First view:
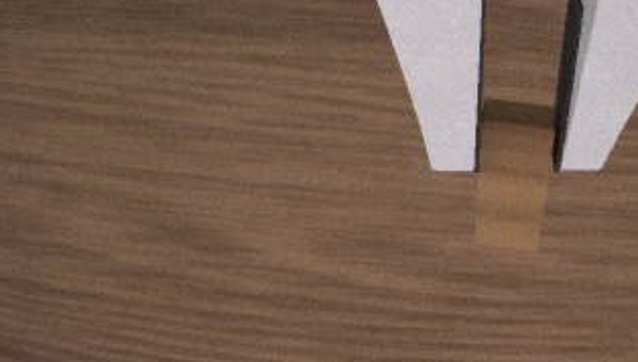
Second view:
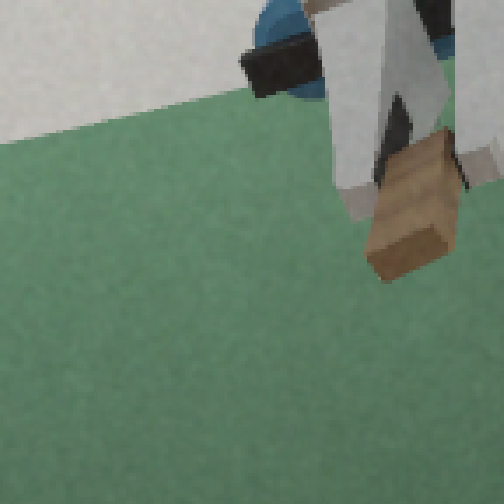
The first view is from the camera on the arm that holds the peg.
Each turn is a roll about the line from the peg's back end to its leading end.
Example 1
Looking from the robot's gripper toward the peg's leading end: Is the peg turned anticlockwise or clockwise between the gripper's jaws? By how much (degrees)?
11° clockwise

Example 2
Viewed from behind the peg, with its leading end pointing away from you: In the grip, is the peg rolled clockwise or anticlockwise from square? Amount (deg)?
11° clockwise

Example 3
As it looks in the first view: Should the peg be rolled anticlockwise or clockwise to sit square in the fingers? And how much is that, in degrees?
11° anticlockwise

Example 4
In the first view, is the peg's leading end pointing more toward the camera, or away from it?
away

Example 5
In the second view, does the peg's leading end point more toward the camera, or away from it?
toward
